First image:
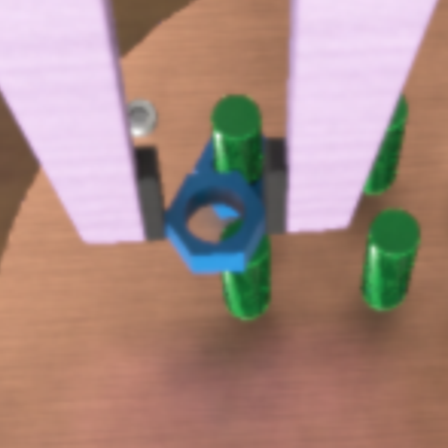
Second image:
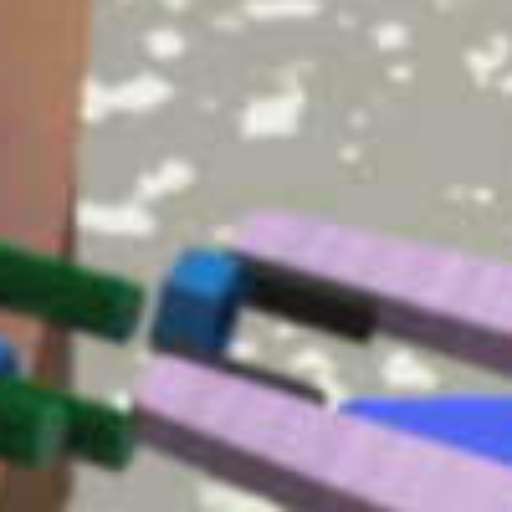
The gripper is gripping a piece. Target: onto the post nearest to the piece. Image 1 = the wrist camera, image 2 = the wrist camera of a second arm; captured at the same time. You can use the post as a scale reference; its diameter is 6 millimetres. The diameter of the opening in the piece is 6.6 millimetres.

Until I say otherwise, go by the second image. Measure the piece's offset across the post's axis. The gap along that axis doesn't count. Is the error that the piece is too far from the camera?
Yes
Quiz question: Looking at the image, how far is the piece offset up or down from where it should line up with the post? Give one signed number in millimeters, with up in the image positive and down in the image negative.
+1.8 mm
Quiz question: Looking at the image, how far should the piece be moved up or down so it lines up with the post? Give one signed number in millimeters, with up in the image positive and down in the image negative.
-1.8 mm
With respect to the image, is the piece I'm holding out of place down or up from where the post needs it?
up
